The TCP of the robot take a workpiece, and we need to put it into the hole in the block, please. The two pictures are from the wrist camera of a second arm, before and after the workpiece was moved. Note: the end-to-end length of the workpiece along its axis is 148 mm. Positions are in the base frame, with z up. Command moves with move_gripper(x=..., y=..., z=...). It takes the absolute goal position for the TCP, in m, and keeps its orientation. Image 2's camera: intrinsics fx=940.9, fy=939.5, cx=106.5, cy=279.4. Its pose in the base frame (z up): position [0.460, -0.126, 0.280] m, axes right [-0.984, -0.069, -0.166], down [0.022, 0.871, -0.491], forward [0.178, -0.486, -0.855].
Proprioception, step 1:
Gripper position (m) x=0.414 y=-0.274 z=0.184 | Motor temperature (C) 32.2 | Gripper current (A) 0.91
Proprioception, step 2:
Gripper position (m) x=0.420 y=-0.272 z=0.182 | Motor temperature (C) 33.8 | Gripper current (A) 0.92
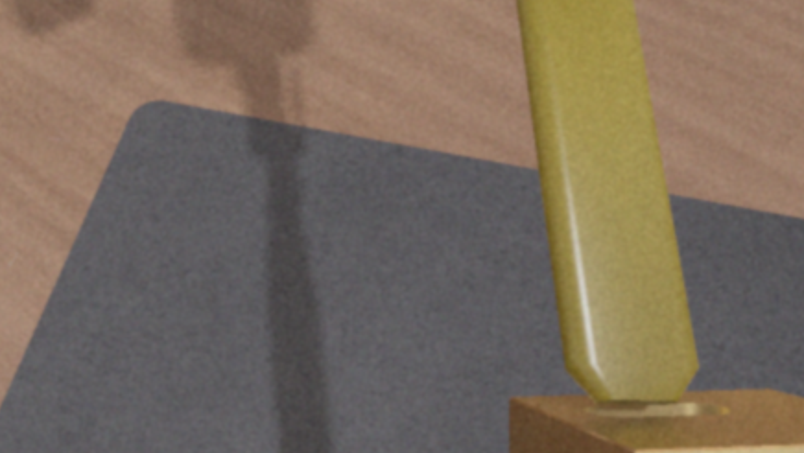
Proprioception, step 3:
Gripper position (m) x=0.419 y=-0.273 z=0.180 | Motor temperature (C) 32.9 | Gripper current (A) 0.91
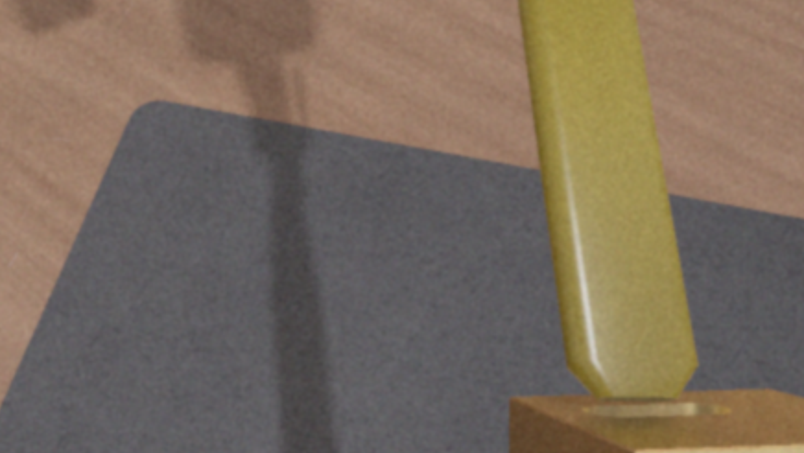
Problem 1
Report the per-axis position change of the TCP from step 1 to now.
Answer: x=0.005 y=0.001 z=-0.004
